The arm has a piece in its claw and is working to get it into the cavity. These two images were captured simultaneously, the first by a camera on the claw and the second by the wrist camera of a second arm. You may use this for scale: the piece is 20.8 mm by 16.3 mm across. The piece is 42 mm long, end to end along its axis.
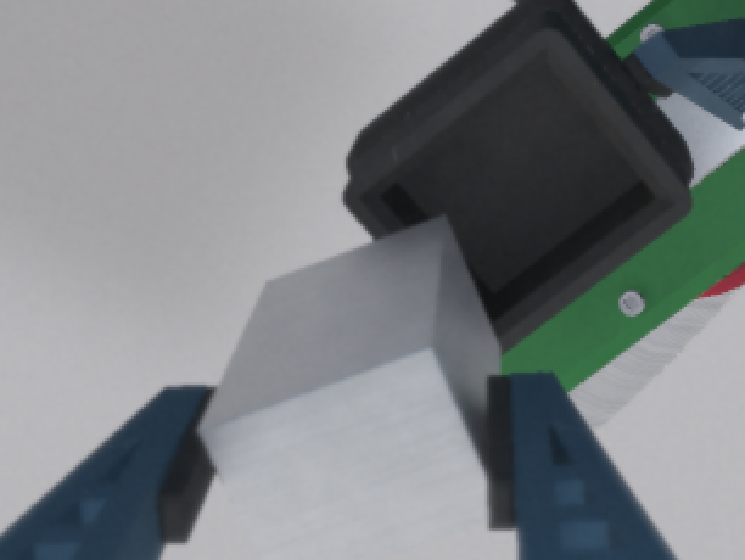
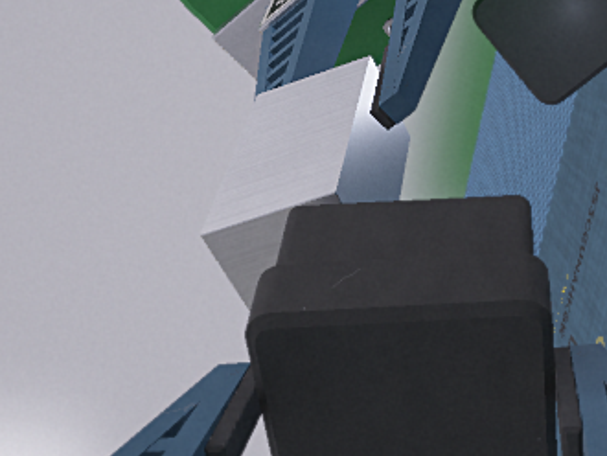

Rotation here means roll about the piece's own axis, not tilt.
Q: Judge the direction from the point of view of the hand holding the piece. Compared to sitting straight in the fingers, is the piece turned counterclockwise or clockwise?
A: counterclockwise

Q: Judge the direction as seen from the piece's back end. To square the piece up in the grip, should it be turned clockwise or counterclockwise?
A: clockwise

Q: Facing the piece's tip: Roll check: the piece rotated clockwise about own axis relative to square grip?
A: yes

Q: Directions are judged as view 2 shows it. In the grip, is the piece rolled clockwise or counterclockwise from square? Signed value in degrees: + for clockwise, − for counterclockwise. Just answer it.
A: 19
